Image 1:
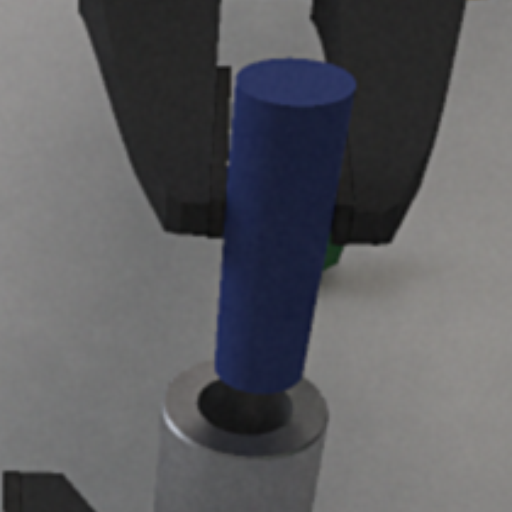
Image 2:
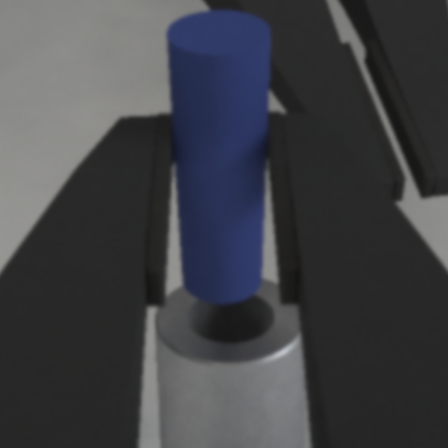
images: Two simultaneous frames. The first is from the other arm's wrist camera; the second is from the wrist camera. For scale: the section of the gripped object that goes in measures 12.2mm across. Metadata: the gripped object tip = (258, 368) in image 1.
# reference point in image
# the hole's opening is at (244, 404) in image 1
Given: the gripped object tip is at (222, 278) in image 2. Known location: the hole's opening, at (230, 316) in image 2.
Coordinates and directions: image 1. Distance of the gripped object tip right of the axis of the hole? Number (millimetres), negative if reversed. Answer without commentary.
1.1
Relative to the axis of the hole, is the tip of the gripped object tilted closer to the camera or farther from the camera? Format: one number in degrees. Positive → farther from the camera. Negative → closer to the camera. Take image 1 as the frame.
-2
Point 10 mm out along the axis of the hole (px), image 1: (252, 342)
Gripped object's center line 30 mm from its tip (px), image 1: (286, 148)
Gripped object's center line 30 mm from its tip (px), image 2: (219, 88)
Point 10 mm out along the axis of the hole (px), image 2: (229, 256)
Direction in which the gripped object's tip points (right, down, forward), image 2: [0.02, 0.87, 0.49]
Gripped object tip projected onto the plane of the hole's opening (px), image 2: (222, 315)
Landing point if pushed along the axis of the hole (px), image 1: (253, 406)
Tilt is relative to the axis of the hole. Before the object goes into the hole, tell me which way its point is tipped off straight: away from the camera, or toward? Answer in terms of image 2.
Away
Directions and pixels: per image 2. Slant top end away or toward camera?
away
